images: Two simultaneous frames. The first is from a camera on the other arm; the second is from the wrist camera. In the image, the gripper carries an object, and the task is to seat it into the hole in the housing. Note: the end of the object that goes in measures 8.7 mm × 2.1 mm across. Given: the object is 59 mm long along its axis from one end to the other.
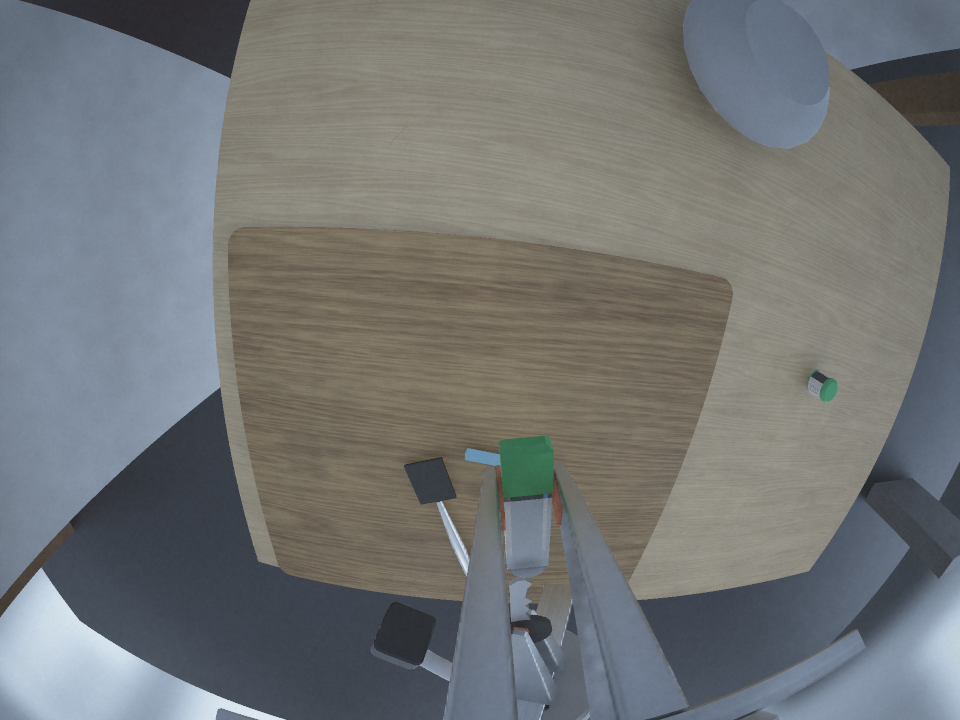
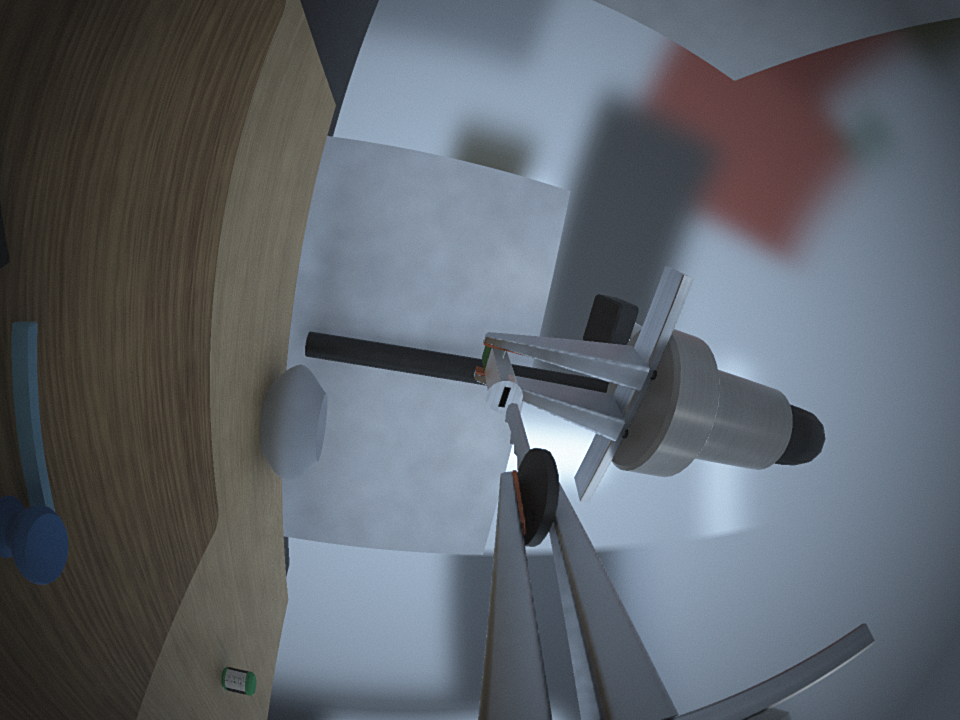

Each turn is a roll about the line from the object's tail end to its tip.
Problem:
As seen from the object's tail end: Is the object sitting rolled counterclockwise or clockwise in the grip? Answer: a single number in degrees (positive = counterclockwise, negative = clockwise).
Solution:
-21
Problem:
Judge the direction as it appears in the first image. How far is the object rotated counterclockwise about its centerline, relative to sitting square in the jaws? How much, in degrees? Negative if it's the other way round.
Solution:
21
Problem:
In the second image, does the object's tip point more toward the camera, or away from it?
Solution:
away
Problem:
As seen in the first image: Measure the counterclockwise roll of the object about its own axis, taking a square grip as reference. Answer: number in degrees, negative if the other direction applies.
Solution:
21
